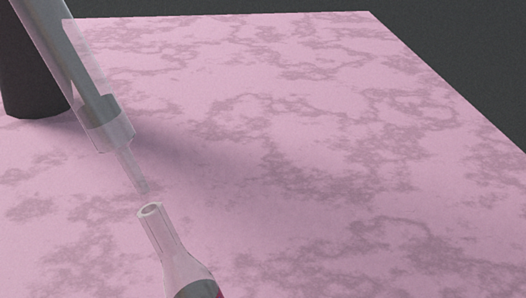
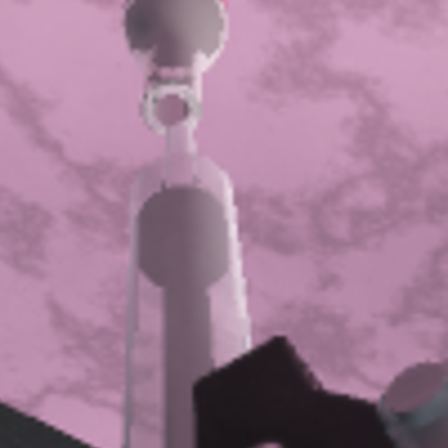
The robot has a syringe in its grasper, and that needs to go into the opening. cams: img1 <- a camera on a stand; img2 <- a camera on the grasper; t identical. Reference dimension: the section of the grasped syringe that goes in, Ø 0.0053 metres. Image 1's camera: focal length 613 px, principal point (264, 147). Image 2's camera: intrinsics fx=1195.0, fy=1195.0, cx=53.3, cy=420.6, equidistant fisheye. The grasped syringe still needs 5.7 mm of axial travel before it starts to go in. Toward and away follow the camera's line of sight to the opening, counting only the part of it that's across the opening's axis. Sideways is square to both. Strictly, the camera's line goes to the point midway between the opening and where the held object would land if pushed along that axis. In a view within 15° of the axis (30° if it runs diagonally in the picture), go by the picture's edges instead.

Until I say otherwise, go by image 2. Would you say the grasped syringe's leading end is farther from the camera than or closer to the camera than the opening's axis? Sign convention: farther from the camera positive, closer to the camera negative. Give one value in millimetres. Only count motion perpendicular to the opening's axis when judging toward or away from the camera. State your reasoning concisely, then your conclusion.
Image 2: tip at (178, 136), opening at (170, 110)
Image 1: tip at (144, 191), opening at (148, 208)
Let g be the gap along the axis, d the offset away from image 2's camera, and s the offset to the right in image 2
s ≈ 1.4 mm
In image 2 it looks 3.9 mm out along the axis: 0.42 g + 0.91 d - 0.01 s = 3.9
In image 1 it looks 5.9 mm out along the axis: 0.91 g + 0.08 d + 0.41 s = 5.9
Solving: g = 5.7 mm, d = 1.7 mm
Final answer: 1.7

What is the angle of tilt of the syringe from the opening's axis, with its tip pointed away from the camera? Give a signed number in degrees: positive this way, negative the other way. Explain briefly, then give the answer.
If it were straight, the syringe would be seen about 26° from end-on
It's seen about 24° from end-on
Its back end leans 26 - 24 = 2° closer to the camera, so its tip points farther from the camera
Final answer: 2
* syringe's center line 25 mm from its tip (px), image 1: (109, 129)
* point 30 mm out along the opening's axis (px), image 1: (110, 134)
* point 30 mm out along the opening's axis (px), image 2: (166, 203)
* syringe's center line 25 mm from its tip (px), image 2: (182, 213)
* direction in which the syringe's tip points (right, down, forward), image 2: [0.07, -0.61, 0.79]
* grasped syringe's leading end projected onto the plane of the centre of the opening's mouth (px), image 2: (179, 120)
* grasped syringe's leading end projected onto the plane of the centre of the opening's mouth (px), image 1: (151, 205)

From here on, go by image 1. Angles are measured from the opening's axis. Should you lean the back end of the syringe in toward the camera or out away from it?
toward

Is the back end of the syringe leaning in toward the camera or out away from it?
away
